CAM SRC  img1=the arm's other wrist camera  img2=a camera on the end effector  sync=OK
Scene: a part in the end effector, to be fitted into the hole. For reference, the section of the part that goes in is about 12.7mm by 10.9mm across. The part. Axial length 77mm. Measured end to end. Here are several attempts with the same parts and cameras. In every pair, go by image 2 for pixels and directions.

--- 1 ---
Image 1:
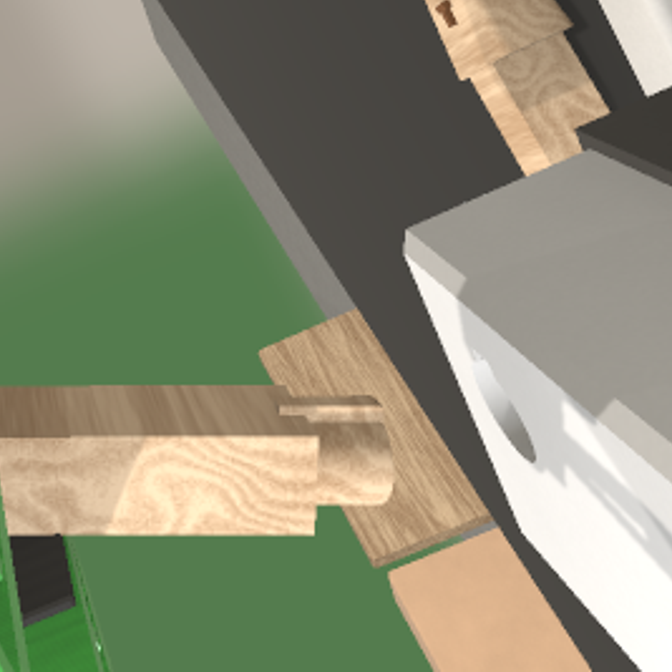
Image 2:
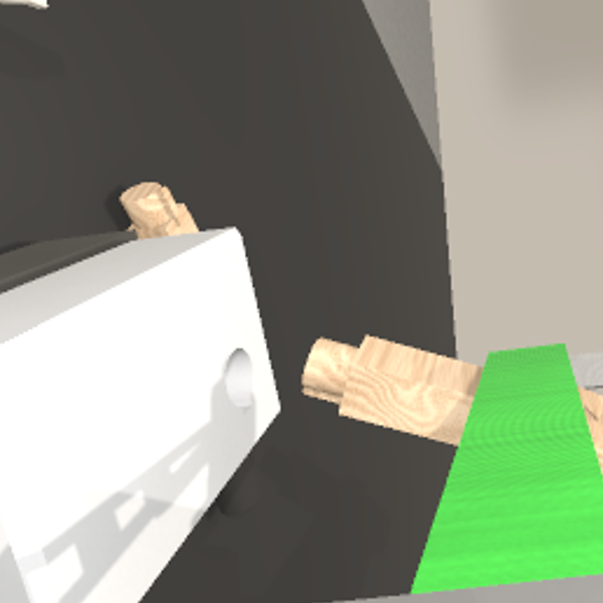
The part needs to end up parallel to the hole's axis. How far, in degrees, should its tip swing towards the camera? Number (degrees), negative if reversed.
-11.3
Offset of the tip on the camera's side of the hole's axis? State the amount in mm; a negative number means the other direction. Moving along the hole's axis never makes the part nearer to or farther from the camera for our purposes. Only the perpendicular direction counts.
-1.7
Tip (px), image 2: (311, 361)
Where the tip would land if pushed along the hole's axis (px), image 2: (243, 369)
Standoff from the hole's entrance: 15.1 mm

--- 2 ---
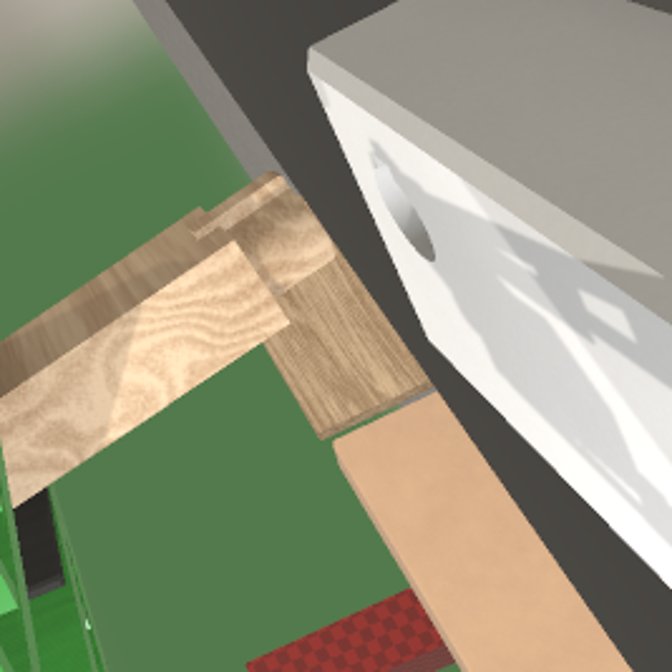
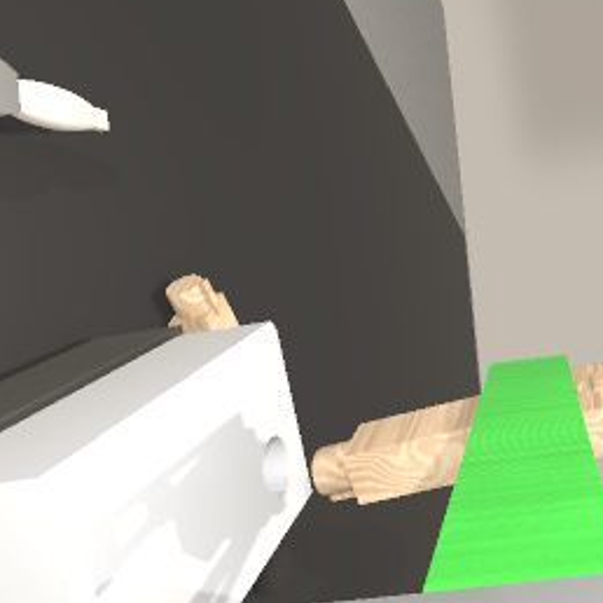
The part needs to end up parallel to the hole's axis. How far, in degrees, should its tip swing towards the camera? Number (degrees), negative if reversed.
6.1
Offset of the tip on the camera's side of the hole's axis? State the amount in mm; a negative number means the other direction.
-3.3
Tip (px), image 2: (323, 471)
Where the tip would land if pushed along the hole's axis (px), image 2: (282, 477)
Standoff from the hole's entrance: 10.1 mm

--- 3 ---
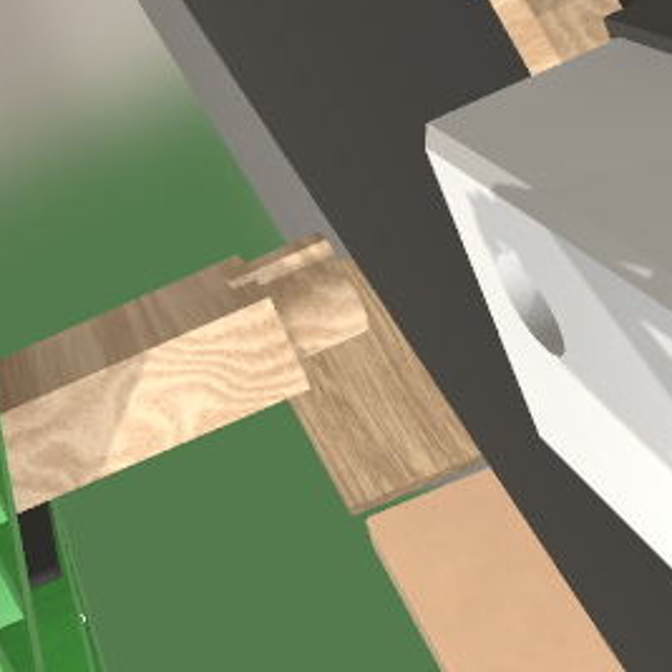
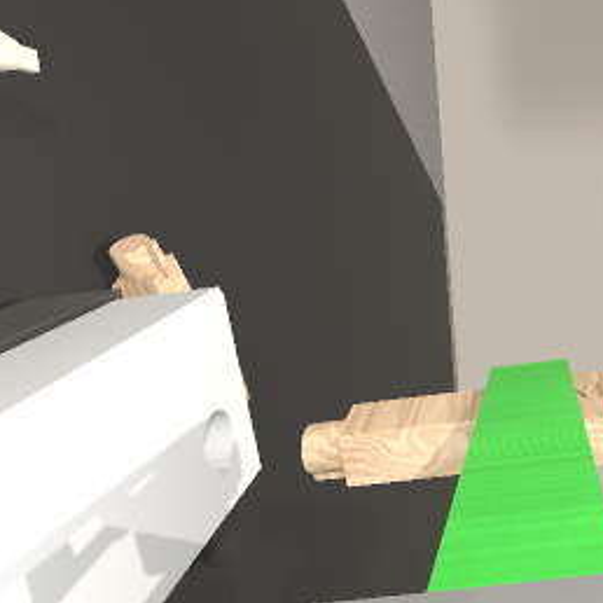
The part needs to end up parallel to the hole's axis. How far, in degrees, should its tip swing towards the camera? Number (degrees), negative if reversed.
0.0
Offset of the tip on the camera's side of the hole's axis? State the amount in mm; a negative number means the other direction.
-8.8
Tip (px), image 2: (310, 448)
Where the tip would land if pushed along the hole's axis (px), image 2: (238, 457)
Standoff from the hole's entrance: 16.9 mm

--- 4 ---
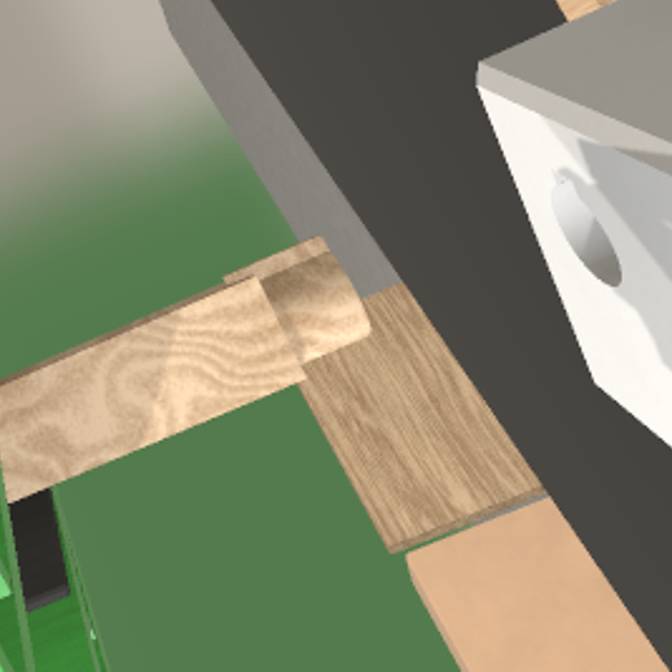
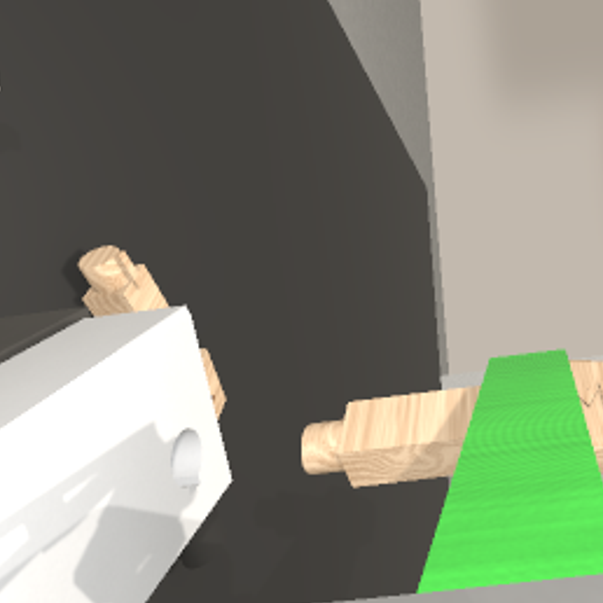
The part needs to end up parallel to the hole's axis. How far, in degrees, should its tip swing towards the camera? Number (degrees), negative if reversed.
0.0
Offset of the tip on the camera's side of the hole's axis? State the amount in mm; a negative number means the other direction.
-4.5
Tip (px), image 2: (309, 449)
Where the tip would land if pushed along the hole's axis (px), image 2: (198, 462)
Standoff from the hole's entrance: 26.0 mm

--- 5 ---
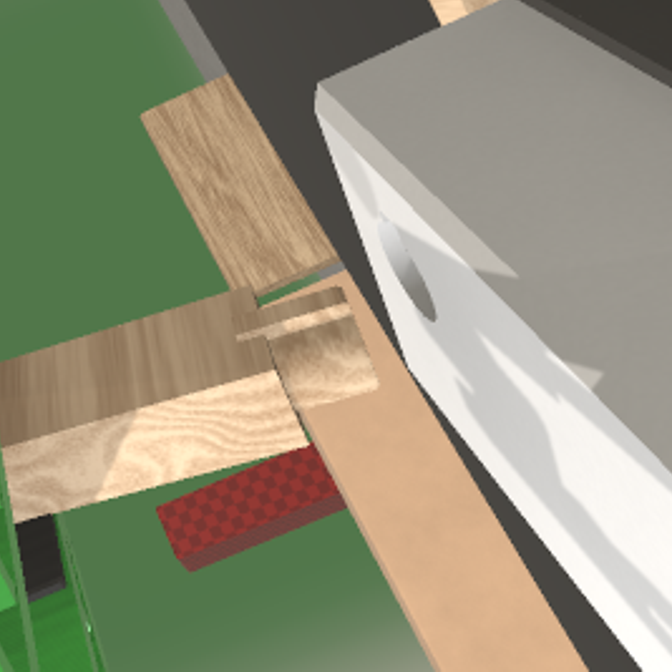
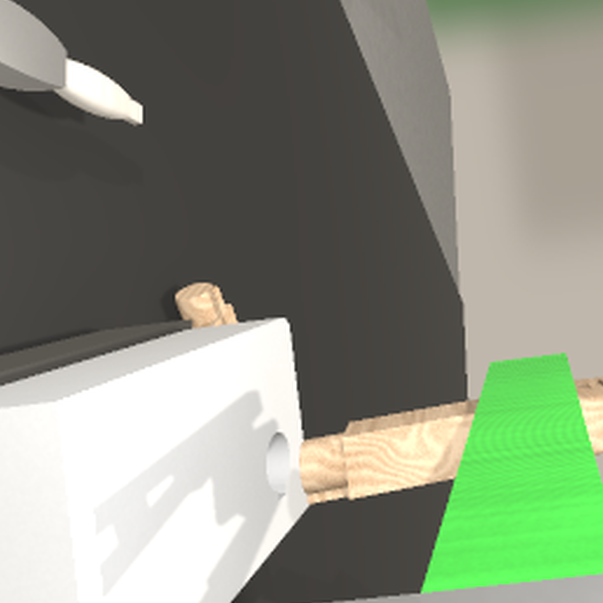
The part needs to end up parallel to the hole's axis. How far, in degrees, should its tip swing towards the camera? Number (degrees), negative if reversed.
-10.2
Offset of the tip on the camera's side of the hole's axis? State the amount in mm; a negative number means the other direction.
6.5
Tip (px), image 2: (305, 467)
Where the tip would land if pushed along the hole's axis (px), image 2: (265, 471)
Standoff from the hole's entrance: 8.7 mm

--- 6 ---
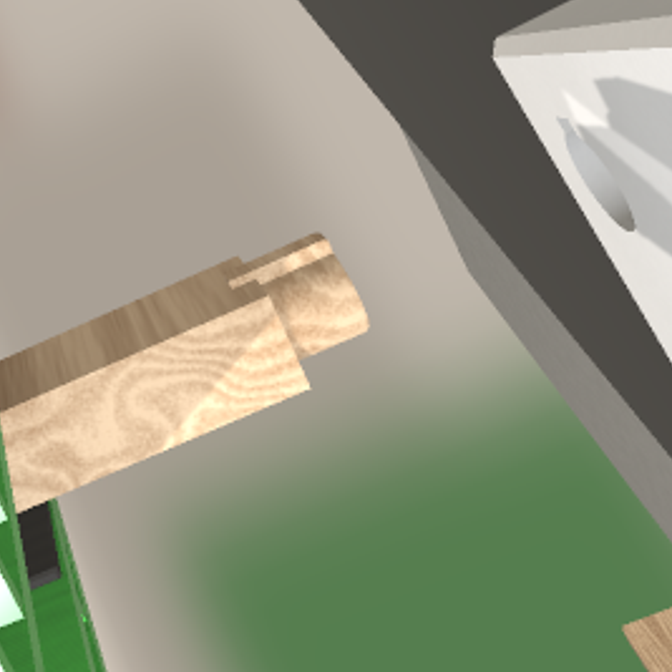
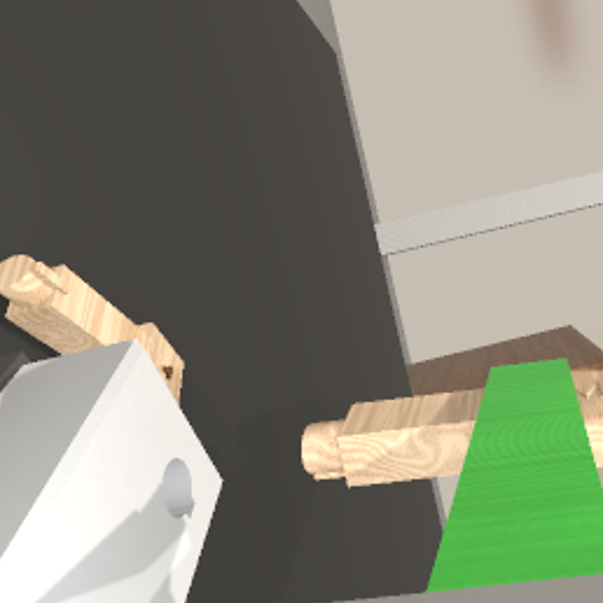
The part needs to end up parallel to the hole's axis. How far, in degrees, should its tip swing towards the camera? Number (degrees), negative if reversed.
3.3
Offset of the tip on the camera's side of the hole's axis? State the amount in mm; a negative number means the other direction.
-2.0
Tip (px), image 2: (310, 448)
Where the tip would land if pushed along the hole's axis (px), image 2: (182, 480)
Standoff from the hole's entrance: 29.3 mm
